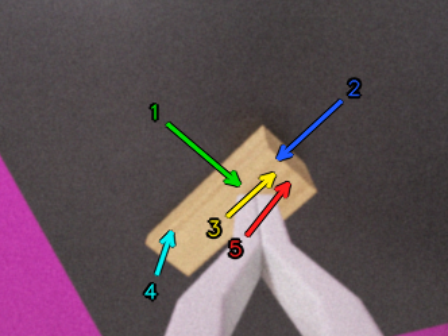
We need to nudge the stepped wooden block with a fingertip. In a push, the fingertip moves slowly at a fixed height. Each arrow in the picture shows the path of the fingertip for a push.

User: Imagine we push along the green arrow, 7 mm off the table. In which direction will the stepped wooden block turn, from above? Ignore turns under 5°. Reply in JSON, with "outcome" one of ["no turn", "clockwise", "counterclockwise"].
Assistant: {"outcome": "no turn"}
